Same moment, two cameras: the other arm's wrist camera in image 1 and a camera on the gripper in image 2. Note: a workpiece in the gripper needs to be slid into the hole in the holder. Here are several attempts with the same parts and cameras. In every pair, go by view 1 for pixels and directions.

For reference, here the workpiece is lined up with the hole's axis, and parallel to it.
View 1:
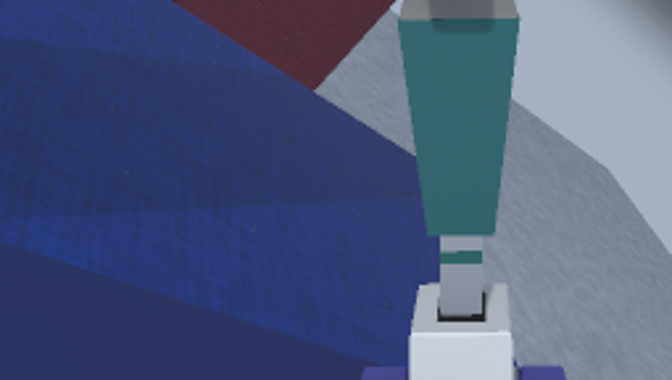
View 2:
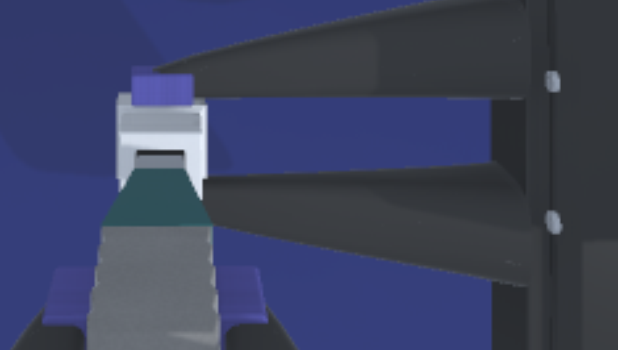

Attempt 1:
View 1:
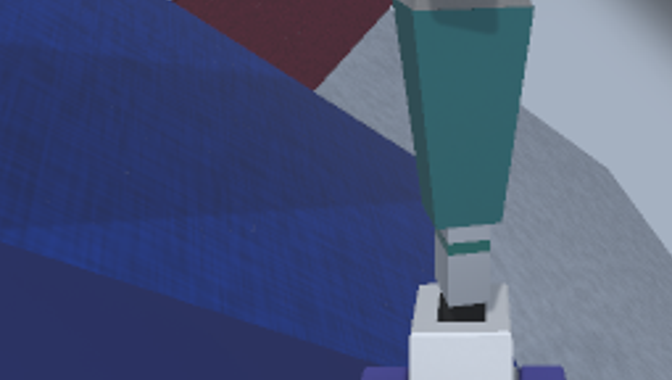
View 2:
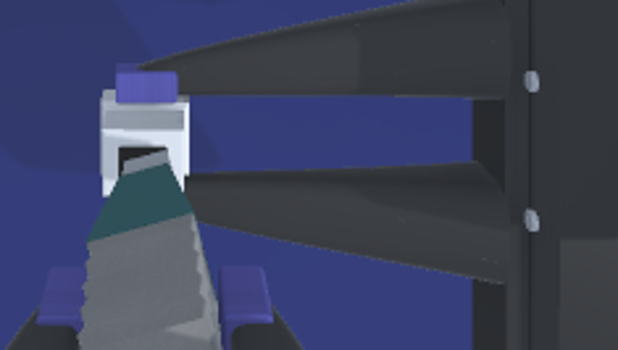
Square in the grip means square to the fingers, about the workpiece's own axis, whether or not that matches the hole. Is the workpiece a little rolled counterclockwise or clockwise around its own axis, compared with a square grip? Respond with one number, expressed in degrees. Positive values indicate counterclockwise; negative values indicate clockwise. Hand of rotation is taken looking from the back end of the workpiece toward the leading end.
14
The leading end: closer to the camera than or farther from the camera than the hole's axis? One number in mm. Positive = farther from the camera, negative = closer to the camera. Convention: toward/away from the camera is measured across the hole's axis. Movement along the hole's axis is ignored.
-1
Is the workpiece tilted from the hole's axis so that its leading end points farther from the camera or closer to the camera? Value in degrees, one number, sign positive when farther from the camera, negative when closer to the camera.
3
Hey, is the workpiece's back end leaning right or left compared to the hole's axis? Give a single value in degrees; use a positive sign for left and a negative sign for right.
0
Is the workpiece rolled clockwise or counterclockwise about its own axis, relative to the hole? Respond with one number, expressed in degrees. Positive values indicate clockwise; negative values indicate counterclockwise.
-15
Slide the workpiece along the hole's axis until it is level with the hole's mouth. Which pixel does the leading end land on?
(461, 310)

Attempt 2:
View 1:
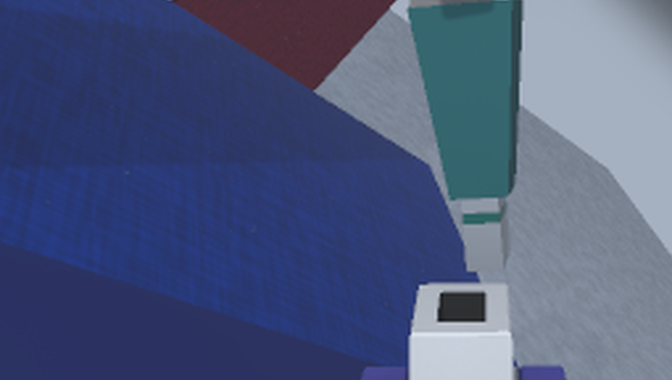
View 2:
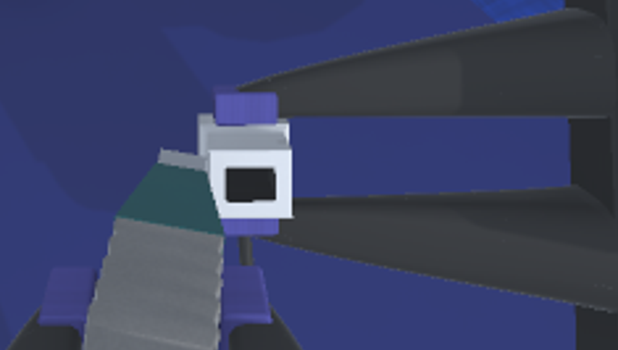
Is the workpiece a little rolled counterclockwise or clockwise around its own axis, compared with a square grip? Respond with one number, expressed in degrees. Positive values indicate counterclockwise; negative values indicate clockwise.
-8
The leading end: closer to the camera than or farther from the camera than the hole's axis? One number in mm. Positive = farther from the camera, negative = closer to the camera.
16
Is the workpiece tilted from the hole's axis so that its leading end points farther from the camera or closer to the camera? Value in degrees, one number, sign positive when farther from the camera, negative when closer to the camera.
-5
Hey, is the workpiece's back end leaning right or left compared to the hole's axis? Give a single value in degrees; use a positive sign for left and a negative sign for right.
4
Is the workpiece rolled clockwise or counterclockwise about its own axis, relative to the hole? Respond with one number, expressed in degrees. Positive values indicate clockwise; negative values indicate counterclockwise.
8
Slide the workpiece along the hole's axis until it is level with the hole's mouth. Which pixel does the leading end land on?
(489, 269)
